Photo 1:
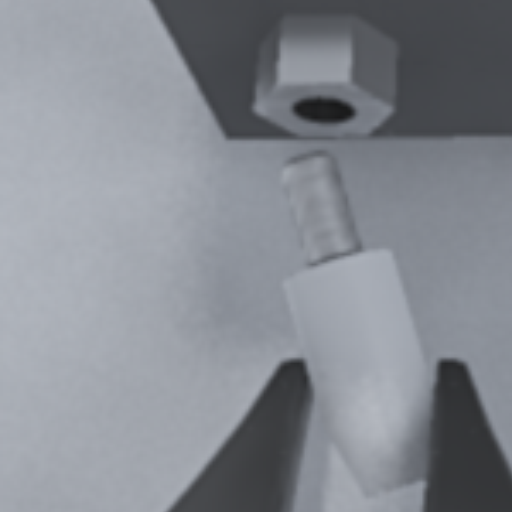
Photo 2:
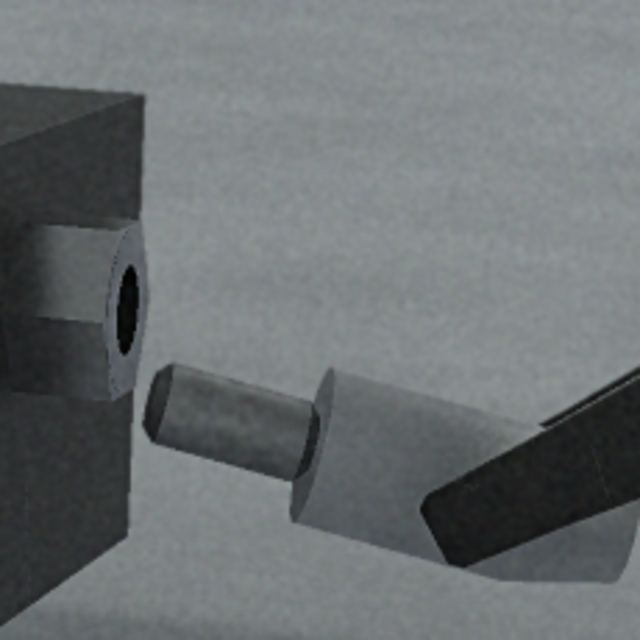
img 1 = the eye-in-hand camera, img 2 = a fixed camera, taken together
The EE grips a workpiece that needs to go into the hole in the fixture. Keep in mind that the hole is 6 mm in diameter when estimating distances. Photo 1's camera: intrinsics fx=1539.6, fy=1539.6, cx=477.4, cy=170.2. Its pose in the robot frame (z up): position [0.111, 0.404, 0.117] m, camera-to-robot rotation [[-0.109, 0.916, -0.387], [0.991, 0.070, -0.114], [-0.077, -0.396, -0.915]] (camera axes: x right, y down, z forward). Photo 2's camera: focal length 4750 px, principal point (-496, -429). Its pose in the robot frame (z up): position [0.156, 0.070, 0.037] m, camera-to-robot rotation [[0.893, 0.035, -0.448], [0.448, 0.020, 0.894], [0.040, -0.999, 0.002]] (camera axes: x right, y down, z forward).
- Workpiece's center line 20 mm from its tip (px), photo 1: (364, 360)
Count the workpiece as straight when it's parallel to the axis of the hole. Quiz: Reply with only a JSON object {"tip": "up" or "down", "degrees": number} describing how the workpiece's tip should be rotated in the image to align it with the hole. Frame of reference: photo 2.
{"tip": "down", "degrees": 10.0}
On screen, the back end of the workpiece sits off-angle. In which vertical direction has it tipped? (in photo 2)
Down
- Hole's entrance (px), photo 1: (324, 110)
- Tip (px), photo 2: (150, 399)
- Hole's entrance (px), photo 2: (127, 310)
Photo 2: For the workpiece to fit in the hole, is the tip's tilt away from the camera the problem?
No
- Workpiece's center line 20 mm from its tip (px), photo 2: (445, 482)
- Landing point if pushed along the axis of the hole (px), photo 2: (114, 395)
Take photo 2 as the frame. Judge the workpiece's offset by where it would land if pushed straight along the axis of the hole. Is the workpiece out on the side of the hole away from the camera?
No
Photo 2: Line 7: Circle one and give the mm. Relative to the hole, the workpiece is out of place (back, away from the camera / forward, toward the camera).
Forward, toward the camera, 1.7 mm
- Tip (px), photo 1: (305, 157)
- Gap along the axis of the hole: 2.4 mm
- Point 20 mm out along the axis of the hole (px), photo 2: (427, 338)
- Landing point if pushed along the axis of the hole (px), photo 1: (307, 134)
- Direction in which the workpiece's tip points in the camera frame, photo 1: [-0.29, -0.94, 0.19]
